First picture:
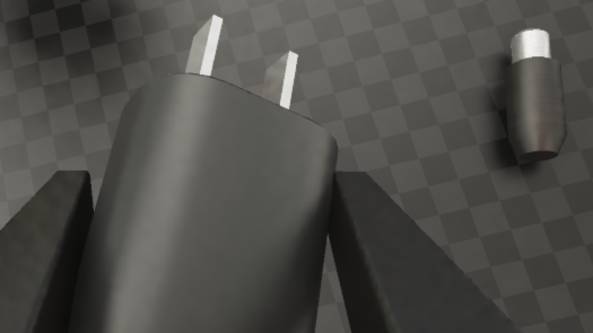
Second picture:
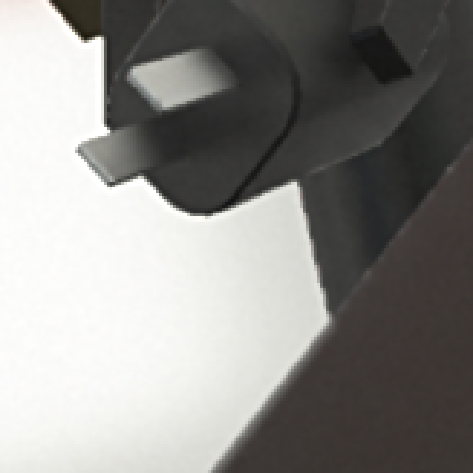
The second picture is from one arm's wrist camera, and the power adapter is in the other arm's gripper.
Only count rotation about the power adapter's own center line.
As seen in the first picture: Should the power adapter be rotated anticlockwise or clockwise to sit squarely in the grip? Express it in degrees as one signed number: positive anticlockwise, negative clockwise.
28
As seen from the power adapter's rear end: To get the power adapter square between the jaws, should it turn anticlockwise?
Yes
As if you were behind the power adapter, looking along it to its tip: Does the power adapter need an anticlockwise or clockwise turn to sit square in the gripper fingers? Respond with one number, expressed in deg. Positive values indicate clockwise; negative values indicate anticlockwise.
-28
